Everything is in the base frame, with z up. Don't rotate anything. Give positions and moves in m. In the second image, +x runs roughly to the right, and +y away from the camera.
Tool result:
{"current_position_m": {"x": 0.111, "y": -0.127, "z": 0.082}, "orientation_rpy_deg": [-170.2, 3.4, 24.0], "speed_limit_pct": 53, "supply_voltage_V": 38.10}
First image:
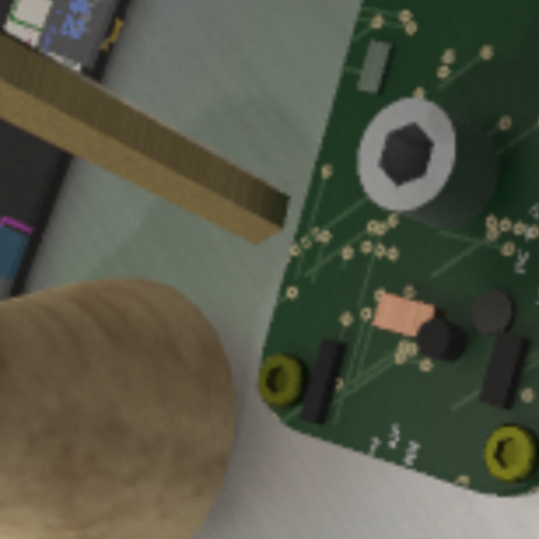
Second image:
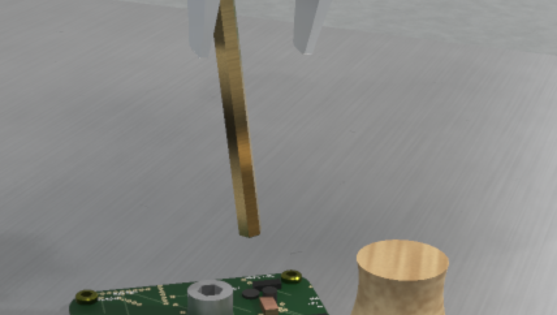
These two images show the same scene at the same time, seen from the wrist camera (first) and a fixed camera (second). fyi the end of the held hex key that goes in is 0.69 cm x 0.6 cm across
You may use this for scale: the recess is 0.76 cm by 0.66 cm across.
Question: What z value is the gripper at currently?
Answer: 0.082 m
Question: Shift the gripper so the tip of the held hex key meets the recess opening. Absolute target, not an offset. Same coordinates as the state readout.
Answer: {"x": 0.100, "y": -0.128, "z": 0.064}
